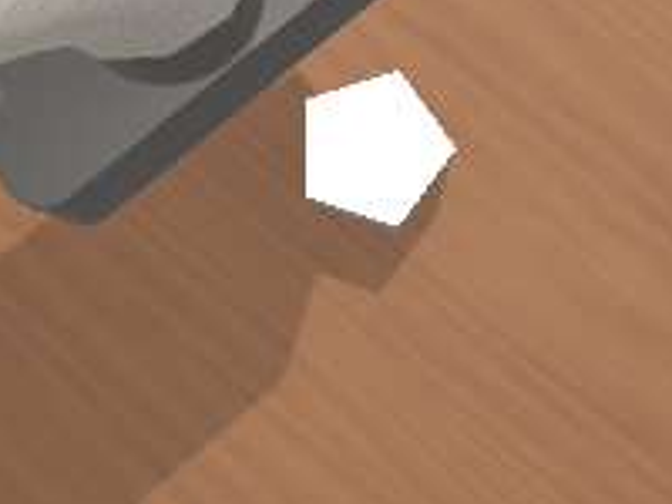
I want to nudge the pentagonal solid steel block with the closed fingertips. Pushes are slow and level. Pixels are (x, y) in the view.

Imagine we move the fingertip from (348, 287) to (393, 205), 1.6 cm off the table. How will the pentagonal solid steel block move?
It slides, and turns counterclockwise by about 25° (seen from above).
